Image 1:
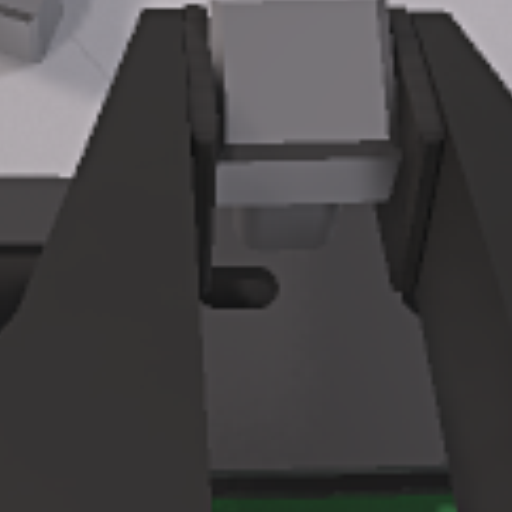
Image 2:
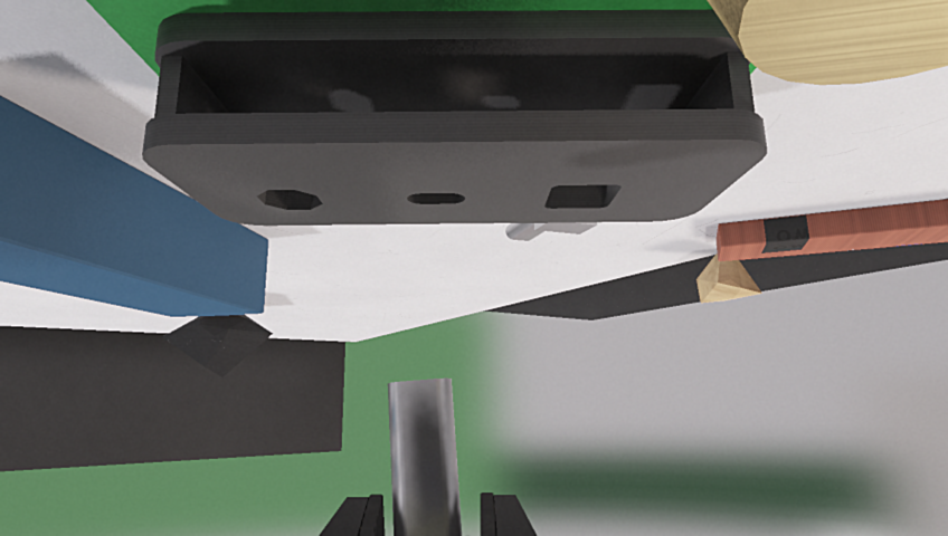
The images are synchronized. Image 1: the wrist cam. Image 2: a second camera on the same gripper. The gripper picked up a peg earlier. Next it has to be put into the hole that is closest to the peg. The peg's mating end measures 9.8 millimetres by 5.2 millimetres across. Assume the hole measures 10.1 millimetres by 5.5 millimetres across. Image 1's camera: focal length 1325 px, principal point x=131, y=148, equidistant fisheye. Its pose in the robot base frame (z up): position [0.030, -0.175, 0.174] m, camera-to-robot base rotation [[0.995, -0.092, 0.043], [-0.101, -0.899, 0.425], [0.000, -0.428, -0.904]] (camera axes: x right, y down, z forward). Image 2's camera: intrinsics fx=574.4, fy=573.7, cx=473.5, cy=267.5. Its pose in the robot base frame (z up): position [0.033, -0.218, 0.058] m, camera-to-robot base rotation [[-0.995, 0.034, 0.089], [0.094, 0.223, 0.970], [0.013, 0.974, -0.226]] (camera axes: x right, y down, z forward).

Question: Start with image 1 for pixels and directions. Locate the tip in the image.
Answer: x=285, y=225
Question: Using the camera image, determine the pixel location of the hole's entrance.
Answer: x=237, y=287
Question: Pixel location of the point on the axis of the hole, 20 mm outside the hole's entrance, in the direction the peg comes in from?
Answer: x=251, y=225
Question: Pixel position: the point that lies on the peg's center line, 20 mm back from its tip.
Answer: x=295, y=144
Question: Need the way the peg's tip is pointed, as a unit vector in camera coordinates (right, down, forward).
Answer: [0.07, 0.39, 0.92]
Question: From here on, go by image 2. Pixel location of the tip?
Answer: x=419, y=381
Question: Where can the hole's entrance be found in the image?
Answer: x=436, y=198
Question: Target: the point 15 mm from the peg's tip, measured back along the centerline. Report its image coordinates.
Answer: x=425, y=485
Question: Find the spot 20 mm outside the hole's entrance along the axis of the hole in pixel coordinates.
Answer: x=435, y=313
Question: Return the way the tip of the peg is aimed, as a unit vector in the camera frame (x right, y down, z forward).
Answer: [-0.08, -0.96, 0.26]
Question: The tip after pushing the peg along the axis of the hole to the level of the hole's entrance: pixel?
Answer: x=421, y=189
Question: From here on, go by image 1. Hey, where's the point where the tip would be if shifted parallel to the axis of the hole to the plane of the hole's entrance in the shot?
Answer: x=257, y=323
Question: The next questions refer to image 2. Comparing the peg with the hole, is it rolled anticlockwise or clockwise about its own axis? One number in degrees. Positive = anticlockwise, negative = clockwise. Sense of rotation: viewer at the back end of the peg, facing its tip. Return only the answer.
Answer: 0
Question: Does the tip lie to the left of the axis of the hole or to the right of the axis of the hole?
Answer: left
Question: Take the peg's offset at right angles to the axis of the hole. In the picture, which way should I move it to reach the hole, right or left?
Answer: right
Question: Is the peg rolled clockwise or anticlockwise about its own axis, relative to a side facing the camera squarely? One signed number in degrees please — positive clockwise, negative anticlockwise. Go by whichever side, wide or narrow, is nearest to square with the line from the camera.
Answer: -5
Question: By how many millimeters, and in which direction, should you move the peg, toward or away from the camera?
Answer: 4.4 mm away from the camera
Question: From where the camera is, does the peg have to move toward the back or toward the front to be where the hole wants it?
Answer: back
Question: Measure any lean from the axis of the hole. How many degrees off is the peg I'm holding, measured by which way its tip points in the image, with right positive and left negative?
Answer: -4°
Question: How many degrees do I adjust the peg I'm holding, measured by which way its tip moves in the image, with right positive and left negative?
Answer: 4°
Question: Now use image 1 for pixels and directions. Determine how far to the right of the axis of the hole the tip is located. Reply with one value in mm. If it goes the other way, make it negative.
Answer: 3.4
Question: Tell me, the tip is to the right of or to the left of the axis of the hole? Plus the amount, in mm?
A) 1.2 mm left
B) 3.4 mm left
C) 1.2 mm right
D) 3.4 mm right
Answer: D
